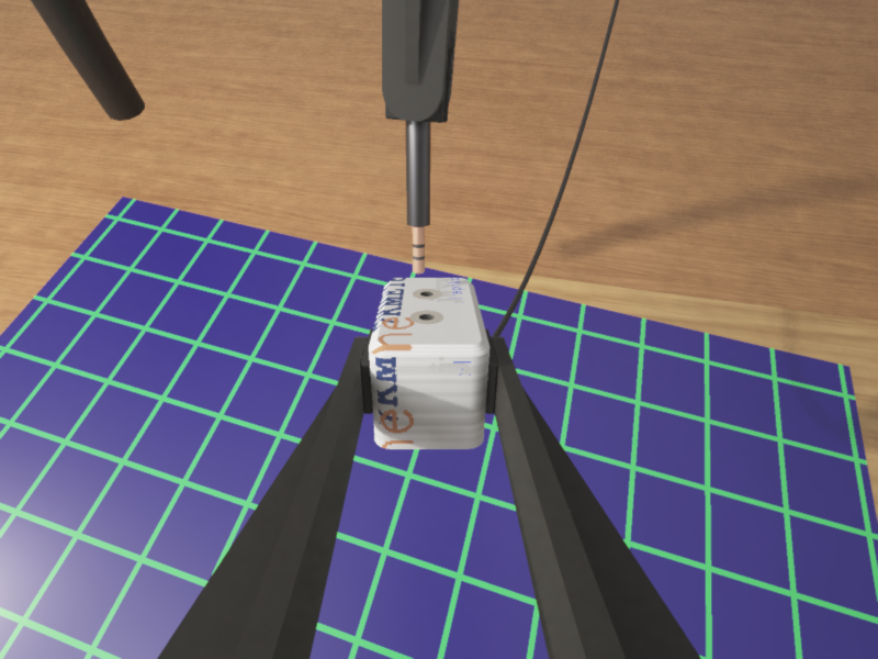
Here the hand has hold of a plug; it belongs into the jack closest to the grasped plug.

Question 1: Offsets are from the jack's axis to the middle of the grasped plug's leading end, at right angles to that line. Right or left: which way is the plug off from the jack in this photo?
It's off to the left.

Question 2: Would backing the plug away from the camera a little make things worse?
Yes
